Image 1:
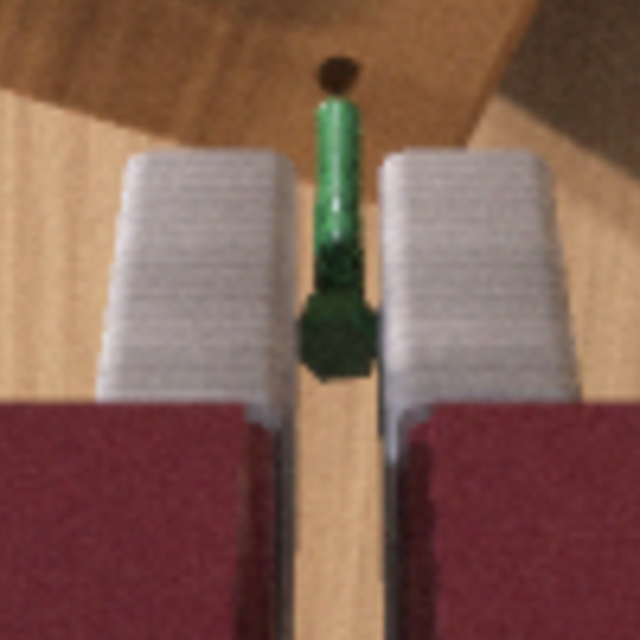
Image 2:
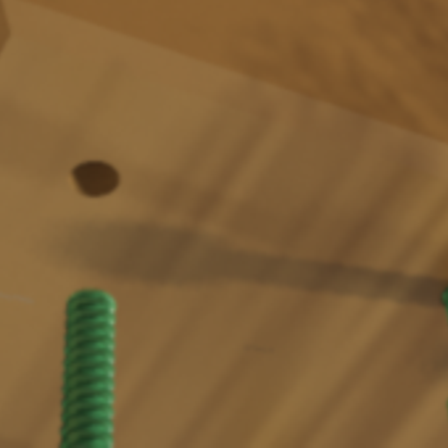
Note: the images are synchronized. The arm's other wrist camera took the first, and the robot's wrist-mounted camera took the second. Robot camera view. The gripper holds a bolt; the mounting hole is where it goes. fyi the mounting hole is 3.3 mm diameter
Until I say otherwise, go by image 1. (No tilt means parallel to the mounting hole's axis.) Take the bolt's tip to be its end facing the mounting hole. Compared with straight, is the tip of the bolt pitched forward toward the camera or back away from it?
The tip is pitched back away from the camera.
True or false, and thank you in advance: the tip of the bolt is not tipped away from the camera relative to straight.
False
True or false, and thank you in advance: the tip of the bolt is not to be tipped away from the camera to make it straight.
True
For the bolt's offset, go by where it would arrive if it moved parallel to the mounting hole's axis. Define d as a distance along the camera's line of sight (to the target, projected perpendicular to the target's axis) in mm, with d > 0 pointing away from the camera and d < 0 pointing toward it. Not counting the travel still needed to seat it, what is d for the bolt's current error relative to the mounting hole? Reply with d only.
-1.6
